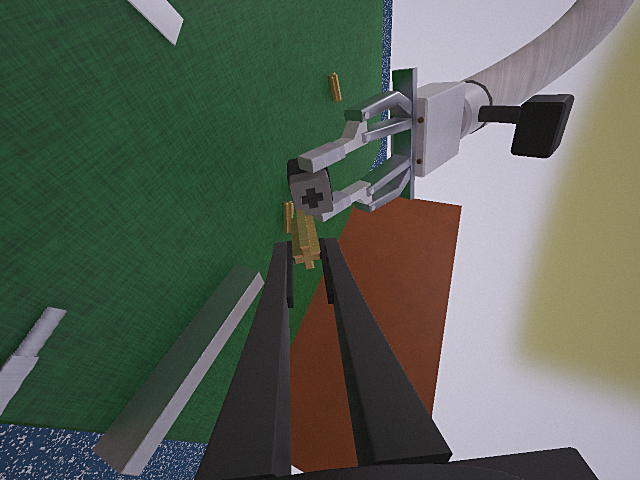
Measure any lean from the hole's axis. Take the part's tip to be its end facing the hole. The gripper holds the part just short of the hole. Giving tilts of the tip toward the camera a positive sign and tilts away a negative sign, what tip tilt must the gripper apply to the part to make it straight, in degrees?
+3°
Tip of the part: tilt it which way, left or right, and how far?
2° to the right
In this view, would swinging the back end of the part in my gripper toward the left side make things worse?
No
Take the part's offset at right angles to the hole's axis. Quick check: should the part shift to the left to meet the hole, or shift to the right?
It should shift to the right.
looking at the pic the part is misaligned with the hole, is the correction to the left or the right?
to the right
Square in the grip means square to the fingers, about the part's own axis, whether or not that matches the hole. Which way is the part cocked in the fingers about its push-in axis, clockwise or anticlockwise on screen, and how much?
anticlockwise, 6°
